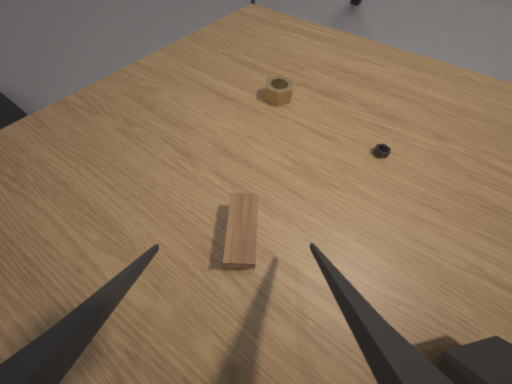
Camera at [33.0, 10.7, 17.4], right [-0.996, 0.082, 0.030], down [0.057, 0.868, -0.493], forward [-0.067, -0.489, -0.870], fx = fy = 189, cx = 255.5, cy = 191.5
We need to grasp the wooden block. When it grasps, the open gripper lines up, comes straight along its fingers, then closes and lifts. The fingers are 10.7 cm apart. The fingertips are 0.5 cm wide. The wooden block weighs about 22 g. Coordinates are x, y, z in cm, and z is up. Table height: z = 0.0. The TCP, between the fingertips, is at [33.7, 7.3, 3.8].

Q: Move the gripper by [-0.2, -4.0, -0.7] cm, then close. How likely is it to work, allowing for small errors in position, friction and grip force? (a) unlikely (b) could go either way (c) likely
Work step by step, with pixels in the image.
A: Open fingertips: [172, 200] and [299, 200]
Their height above the table: 3.1 cm
Way in: clear.
Between the pads: nothing. They close 0.6 cm to the side of it.
Answer: a

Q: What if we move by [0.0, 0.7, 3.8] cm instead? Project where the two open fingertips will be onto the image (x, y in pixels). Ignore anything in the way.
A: [125, 241] and [332, 239]

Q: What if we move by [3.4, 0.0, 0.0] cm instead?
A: [108, 250] and [263, 248]

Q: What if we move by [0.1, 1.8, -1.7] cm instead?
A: [162, 277] and [306, 275]

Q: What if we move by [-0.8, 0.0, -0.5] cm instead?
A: [173, 247] and [319, 246]

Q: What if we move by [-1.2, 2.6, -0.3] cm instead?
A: [172, 286] and [334, 284]

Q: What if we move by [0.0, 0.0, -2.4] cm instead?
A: [170, 253] and [301, 252]

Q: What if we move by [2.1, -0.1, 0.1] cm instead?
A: [126, 247] and [281, 246]
